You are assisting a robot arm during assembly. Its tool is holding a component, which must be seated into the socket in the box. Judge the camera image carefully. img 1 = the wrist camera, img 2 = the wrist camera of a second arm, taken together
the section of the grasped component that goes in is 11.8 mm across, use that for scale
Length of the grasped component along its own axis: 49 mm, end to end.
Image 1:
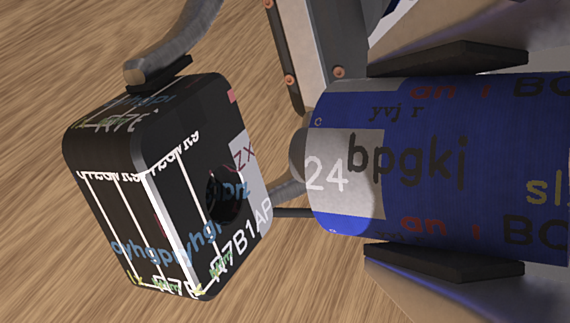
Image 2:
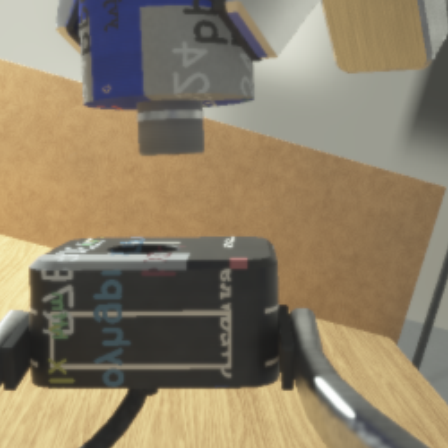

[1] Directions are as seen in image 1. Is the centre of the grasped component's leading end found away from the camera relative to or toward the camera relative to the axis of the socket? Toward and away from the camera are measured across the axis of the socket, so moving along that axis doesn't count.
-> Away

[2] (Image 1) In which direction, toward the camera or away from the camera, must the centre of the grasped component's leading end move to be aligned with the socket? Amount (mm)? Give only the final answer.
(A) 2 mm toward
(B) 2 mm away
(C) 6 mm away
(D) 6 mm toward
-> A

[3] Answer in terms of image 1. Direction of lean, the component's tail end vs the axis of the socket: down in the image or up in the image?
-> Down

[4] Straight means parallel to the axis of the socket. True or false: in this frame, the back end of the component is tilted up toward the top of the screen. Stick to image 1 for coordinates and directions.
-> False

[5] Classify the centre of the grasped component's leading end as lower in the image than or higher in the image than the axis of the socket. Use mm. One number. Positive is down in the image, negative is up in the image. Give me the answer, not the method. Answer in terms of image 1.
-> -9

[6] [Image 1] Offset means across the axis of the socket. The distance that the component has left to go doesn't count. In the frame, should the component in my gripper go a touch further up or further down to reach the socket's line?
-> down

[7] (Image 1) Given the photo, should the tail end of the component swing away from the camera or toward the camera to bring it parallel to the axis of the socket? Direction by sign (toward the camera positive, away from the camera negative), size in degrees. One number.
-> 0
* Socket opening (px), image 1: (226, 194)
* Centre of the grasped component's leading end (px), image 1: (302, 154)
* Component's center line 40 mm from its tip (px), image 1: (510, 165)
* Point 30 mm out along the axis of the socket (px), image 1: (348, 202)
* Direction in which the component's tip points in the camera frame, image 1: [-0.85, -0.05, 0.53]
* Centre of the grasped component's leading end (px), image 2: (172, 154)
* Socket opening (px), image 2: (143, 248)
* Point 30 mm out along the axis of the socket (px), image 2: (141, 91)
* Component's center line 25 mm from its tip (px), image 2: (165, 15)
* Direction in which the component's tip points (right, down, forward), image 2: [0.04, 1.00, 0.00]
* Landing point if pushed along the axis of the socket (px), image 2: (173, 254)
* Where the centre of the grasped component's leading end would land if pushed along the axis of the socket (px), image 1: (234, 153)
